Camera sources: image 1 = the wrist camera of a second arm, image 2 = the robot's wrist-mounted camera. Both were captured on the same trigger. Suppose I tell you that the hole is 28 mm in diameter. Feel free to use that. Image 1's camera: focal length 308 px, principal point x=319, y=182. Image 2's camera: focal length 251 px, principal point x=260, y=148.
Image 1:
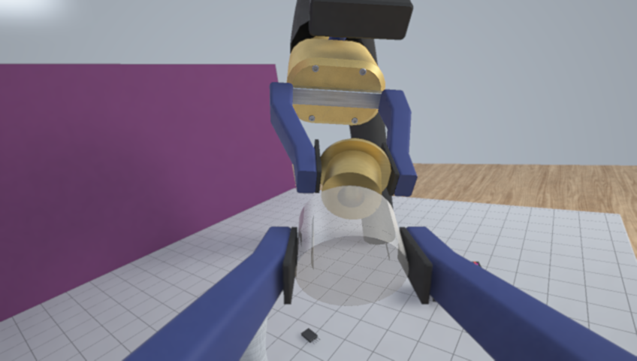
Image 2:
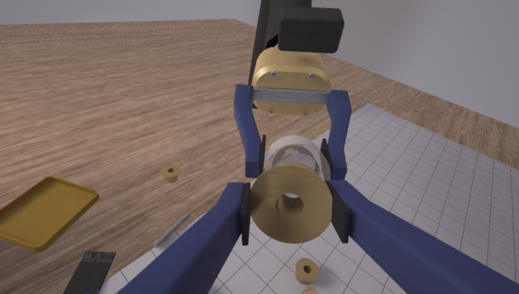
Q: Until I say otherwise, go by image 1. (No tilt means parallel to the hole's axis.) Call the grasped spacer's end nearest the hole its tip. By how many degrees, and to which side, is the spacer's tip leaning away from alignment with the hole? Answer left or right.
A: 8.0 degrees, left

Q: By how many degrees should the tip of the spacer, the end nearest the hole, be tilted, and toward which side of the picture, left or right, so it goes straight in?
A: 8.0° to the right

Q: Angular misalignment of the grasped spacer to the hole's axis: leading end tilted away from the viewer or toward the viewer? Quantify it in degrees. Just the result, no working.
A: toward, 2.2°

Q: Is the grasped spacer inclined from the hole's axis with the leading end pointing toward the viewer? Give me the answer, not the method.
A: yes
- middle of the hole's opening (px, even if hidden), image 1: x=346, y=223
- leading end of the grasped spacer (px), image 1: x=350, y=197
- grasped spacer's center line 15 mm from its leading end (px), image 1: x=352, y=178
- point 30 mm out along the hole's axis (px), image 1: x=342, y=179
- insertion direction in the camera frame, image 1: [0.00, 0.61, -0.80]
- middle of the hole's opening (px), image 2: x=296, y=176
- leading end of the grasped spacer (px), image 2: x=293, y=186
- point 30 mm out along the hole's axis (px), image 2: x=302, y=199
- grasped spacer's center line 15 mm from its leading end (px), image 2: x=290, y=199
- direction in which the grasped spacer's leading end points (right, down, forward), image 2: [0.20, -0.25, 0.95]
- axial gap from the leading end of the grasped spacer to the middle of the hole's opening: 16.3 mm
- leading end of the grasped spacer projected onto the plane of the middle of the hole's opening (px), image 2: x=290, y=175
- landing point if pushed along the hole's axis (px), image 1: x=354, y=223
